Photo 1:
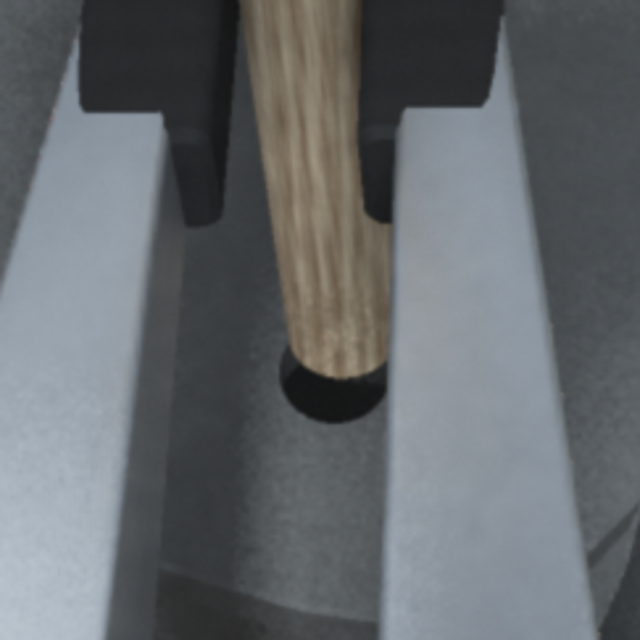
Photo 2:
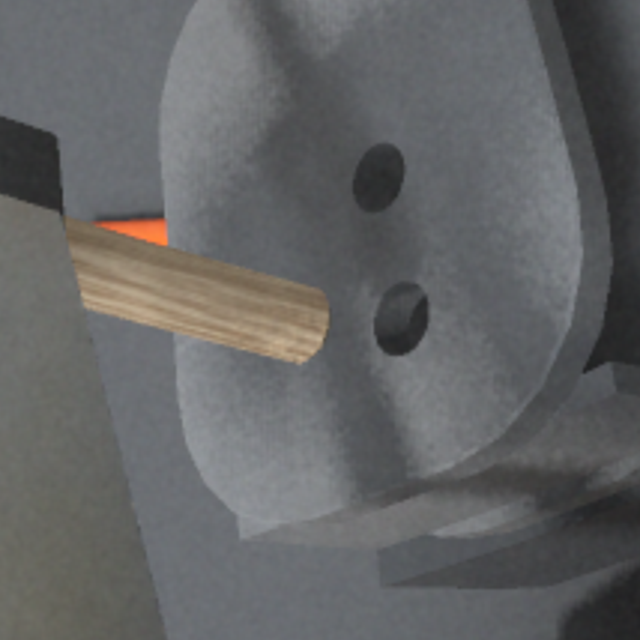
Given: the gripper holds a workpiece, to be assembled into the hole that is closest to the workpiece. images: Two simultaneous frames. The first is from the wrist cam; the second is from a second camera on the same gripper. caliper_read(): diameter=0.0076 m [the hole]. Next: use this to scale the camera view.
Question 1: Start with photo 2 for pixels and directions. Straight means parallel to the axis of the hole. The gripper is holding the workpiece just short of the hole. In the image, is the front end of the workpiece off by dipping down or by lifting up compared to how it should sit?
down

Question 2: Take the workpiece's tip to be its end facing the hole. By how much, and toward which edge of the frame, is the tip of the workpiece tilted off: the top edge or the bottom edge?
2° toward the bottom edge

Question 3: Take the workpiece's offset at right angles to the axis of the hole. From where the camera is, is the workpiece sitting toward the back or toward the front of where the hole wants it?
front

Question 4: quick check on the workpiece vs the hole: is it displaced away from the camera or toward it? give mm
toward the camera, 3.3 mm

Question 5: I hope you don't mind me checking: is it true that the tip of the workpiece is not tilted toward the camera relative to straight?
No

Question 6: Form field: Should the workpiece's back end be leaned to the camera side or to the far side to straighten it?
The back end should be leaned 10° to the camera side.

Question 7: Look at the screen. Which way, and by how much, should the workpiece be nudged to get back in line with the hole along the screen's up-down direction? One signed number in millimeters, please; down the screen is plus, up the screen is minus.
-2.5 mm

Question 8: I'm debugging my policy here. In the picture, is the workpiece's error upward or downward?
Downward
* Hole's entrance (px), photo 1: [334, 372]
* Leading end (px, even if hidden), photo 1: [345, 337]
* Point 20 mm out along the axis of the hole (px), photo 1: [339, 234]
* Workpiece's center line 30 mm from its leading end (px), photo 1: [308, 19]
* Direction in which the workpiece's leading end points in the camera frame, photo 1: [0.03, 0.66, 0.75]
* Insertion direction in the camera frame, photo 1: [-0.06, 0.54, 0.84]
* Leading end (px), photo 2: [313, 327]
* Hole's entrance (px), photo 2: [401, 318]
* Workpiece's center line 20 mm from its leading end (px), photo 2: [119, 275]
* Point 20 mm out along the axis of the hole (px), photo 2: [248, 285]
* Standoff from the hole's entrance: 14.1 mm
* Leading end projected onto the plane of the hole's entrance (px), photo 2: [418, 347]
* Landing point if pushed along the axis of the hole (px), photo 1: [341, 428]
